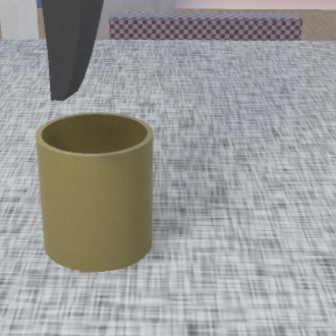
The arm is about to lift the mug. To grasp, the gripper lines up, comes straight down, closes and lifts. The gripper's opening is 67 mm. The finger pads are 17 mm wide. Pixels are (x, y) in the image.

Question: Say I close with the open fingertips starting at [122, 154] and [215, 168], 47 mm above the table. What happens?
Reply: A finger hits the mug on the way in.
